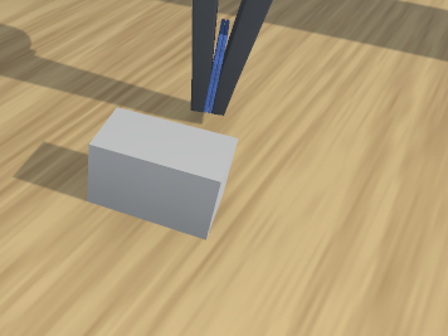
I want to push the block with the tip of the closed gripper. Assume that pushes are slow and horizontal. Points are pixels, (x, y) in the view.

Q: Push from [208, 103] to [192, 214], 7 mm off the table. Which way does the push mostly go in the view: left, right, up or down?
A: down

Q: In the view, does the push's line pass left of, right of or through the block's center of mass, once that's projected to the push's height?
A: Right of it

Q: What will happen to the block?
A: It slides, and turns clockwise by about 55° (seen from above).
